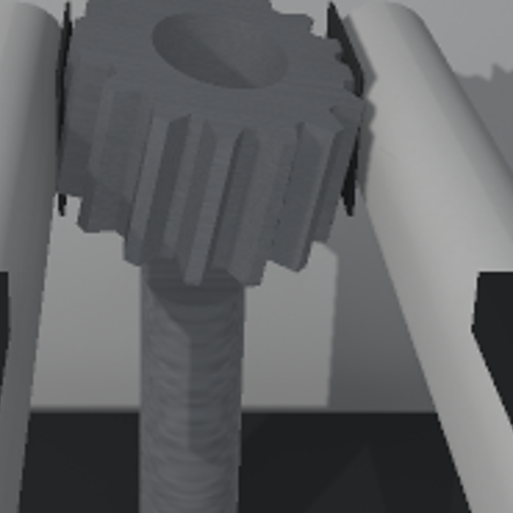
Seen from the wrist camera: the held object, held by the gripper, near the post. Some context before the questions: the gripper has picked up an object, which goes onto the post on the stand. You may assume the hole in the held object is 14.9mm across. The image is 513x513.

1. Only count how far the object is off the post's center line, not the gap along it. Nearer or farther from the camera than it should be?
nearer
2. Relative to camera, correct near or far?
Far
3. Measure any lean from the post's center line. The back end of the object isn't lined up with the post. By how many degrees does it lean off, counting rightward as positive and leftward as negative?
+10°
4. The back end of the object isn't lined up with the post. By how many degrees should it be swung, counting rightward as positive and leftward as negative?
-10°
